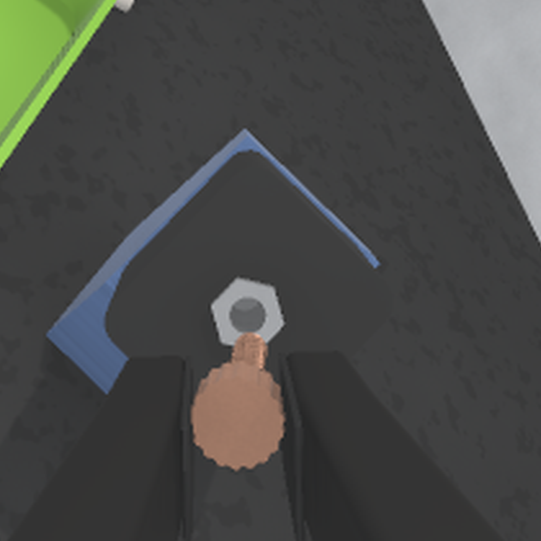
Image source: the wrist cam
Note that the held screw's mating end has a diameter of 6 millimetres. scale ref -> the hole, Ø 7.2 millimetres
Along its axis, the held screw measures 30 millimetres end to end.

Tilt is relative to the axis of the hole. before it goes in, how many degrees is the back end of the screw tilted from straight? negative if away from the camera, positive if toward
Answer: -3°
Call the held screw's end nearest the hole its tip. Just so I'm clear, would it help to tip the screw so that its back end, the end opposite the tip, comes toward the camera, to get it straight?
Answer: Yes
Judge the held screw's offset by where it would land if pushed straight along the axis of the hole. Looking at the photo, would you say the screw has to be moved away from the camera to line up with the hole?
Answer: No
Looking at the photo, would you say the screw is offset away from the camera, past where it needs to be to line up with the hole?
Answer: Yes
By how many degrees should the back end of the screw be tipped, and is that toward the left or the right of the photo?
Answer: 7°, toward the right.
